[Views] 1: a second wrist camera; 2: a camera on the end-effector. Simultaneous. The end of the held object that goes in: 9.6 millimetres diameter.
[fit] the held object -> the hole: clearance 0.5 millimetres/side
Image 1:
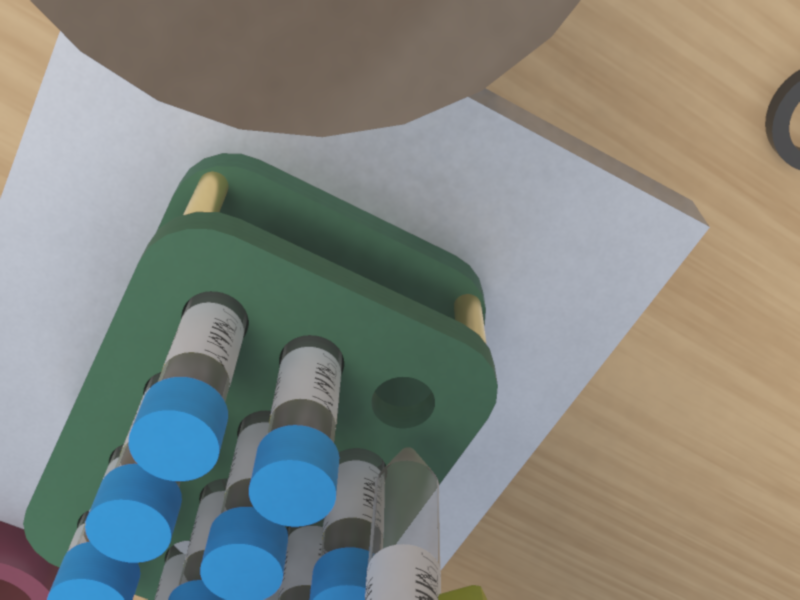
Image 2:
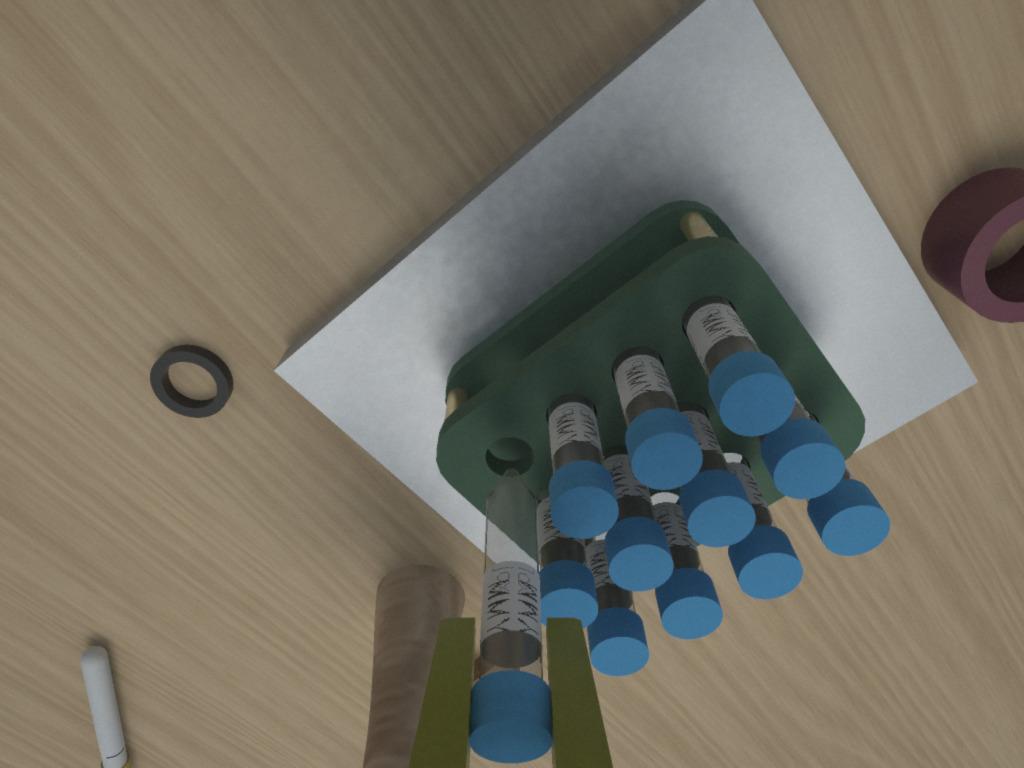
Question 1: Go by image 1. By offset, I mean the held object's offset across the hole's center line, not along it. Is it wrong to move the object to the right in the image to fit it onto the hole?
Yes

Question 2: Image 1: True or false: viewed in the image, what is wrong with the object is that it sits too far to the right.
True

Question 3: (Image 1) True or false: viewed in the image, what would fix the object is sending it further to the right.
False

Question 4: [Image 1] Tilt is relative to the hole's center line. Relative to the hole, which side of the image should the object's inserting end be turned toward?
Left

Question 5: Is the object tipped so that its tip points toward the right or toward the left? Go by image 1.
Its tip points toward the right.

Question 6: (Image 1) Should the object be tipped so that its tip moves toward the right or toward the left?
Its tip should move toward the left.

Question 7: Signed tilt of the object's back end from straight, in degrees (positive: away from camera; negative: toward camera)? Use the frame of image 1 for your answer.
-5°

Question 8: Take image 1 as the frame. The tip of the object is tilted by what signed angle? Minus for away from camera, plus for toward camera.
-5°

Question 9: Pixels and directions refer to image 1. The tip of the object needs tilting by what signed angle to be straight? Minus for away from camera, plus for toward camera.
+5°

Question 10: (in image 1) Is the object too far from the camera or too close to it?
Too far from the camera, by 2.9 mm.

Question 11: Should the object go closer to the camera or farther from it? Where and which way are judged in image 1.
Closer

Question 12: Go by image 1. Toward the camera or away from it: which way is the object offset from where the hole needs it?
Away
